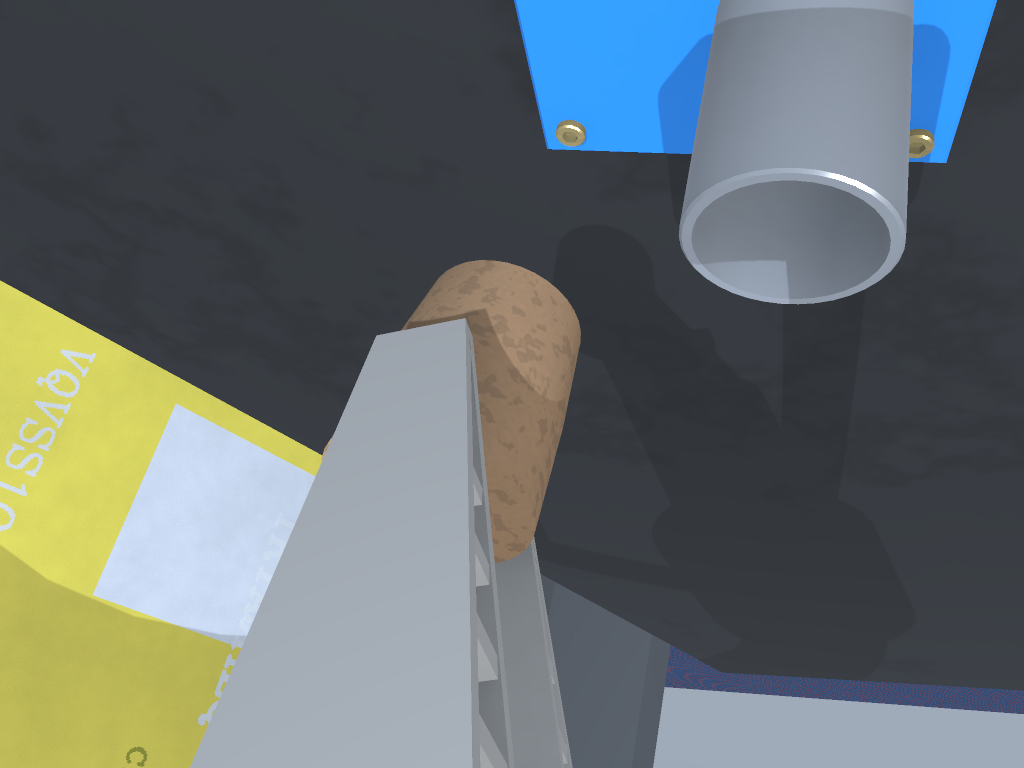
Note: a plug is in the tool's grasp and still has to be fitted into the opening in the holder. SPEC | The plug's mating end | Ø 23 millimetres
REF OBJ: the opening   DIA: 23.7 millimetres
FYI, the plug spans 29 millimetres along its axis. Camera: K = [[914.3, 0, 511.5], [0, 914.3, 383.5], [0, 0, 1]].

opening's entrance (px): (787, 244)
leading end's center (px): (503, 323)
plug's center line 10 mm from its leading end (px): (479, 377)
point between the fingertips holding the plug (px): (458, 422)
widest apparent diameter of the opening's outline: 199 px
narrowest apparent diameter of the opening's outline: 118 px
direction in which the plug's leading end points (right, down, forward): [0.28, -0.71, 0.65]
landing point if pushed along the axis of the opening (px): (527, 233)
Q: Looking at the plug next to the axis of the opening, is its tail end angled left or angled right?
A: left
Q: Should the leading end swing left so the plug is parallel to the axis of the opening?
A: yes
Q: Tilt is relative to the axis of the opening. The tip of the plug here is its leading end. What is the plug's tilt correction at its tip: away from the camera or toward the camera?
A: The tip needs 15° toward the camera.
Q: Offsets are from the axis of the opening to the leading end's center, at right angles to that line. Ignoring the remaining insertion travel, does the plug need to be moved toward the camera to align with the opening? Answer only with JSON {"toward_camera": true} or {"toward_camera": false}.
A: {"toward_camera": true}
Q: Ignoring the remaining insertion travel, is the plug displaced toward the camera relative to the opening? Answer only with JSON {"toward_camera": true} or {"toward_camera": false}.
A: {"toward_camera": false}
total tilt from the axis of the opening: 15 deg
